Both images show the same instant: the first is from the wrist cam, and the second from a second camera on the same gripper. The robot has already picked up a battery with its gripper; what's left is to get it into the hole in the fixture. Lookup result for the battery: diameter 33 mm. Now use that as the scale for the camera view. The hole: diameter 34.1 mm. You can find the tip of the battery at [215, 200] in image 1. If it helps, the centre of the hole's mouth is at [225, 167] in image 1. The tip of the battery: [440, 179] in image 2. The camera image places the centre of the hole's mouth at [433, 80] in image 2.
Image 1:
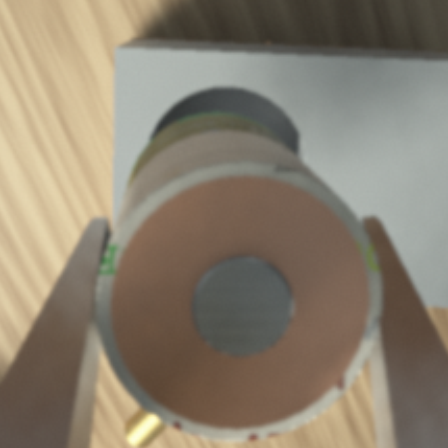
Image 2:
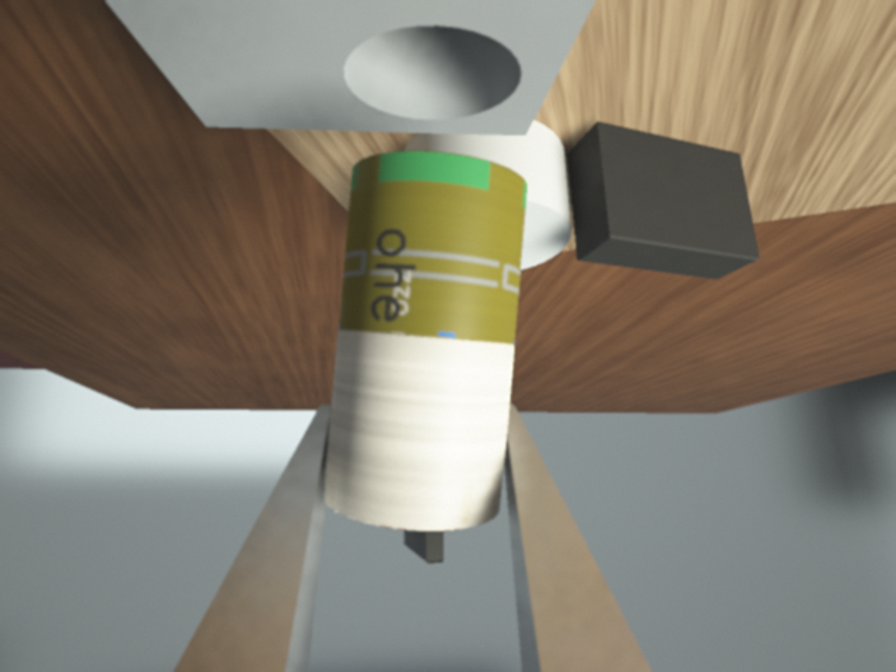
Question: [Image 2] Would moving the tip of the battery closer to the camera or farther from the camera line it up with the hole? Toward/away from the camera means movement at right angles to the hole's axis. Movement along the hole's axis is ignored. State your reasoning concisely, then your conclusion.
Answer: Image 2: leading end at [440, 179], hole at [433, 80]
Image 1: leading end at [215, 200], hole at [225, 167]
Let g be the gap along the axis, d the offset away from image 2's camera, and s the offset to the right in image 2
s ≈ 1.4 mm
In image 2 it looks 17.1 mm out along the axis: 0.88 g + 0.48 d = 17.1
In image 1 it looks 6.3 mm out along the axis: 0.22 g - 0.97 d + 0.14 s = 6.3
Solving: g = 20.3 mm, d = -1.7 mm
Final answer: farther
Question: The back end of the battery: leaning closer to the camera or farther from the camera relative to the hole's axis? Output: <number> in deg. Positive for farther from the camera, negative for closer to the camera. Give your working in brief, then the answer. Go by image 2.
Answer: If it were straight, the battery would be seen about 71° from end-on
It's seen about 74° from end-on
Its back end leans 74 - 71 = 3° farther from the camera, so its leading end points closer to the camera
Final answer: 3
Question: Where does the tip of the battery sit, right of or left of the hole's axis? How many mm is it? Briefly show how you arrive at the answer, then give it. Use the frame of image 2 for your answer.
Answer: Leading end at [440, 179], hole at [433, 80]
Gap along the axis ≈ 20.4 mm
Pushed straight in, it lands at [440, 75]
Its miss has a component of 7.2 px right
Scale that way ≈ 5.19 px/mm
Offset = 7.2 / 5.19 = 1.4 mm
Final answer: 1.4 mm right
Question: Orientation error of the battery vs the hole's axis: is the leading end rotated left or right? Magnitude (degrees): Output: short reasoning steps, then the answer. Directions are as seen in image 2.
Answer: Leading end at [440, 179]
50 mm back along its center line: [417, 443]
If it were straight, that would be at [440, 446]
The difference has a component of 23.6 px left
At about 5.37 px/mm, that's 23.6 / 5.37 = 4.4 mm
Its back end leans asin(4.4 / 50) = 5° that way, so its leading end points right
Final answer: 5° right
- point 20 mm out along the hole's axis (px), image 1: [223, 190]
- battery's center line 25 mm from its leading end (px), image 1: [223, 231]
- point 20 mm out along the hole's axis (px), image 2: [433, 181]
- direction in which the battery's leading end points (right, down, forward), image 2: [0.09, -1.00, 0.00]
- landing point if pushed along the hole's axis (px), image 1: [219, 175]
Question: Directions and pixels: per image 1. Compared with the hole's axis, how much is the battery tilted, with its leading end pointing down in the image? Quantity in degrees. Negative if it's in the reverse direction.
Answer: 3
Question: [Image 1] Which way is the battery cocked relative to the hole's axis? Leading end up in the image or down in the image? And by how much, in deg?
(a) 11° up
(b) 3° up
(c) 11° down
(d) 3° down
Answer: d
